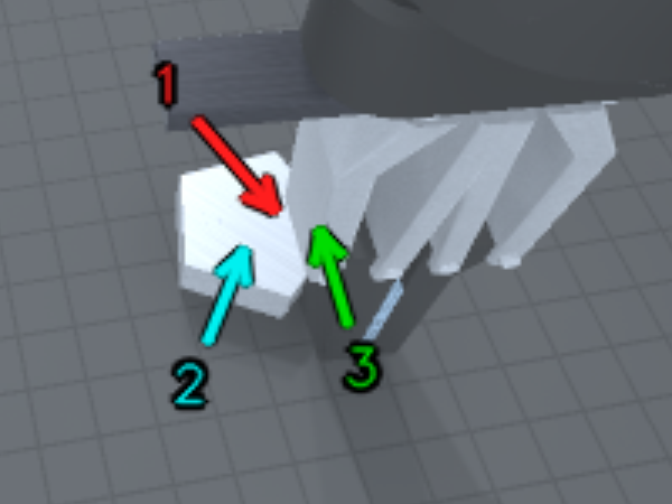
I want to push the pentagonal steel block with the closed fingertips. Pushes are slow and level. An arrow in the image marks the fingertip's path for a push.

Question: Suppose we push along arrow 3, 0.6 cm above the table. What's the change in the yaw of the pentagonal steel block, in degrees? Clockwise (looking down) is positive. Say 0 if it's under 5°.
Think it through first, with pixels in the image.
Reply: The push goes from (347, 322) to (320, 232).
In the image, it goes mostly up.
The center of mass is at (251, 232).
The push's line passes right of the center of mass.
Pushing up, right of the center of mass, turns it counterclockwise.
Answer: -31
